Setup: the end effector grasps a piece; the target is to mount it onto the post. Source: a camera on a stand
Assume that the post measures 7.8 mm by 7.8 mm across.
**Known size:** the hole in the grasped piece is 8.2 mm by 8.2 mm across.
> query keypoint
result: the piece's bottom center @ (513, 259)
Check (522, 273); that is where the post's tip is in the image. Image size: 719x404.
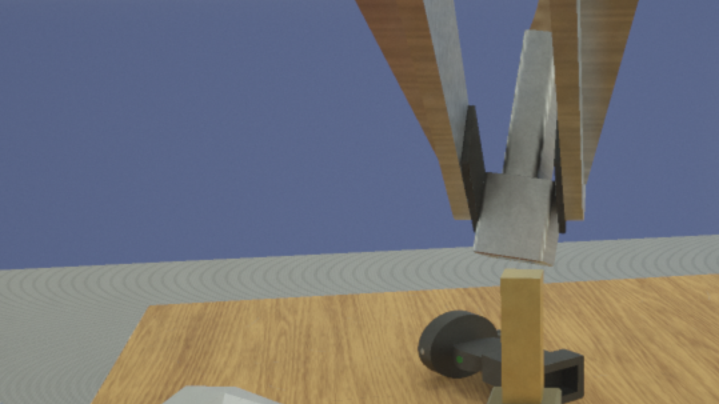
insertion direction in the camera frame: [0.02, 0.96, 0.29]
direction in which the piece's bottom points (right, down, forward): [-0.16, 0.99, 0.05]
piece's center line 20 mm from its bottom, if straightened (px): (512, 150)
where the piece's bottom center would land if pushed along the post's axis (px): (514, 287)
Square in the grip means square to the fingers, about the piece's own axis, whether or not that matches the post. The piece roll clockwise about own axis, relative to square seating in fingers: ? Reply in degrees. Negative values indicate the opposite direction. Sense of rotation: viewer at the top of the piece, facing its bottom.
6
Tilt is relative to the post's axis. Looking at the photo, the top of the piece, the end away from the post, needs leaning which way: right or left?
left
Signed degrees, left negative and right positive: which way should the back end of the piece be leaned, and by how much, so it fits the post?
-10°
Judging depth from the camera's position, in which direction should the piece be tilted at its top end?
Toward the camera's position
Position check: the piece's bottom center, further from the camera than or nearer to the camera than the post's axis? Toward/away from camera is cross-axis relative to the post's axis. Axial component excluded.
nearer
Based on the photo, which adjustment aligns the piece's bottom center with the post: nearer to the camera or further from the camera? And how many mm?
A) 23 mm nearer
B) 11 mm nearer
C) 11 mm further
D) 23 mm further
C
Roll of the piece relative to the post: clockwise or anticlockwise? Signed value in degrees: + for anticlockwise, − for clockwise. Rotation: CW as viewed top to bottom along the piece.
-7
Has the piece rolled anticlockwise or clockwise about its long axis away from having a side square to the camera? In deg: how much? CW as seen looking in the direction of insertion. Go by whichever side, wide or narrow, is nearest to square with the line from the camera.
12 degrees clockwise
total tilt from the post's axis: 17 degrees
